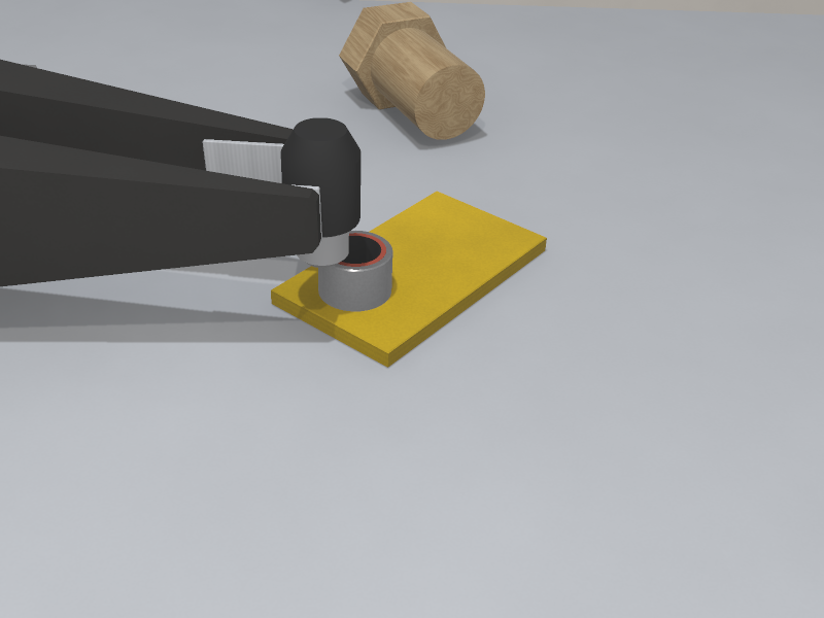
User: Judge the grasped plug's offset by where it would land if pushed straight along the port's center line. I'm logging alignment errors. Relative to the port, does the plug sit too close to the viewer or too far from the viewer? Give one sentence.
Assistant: It sits too close to the viewer.
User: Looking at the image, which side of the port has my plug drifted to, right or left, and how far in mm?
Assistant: Left, 9.9 mm
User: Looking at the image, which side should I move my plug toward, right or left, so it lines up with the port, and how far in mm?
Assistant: Right, 9.9 mm
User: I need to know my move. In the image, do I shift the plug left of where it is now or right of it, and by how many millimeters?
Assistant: Right of it, 9.9 mm
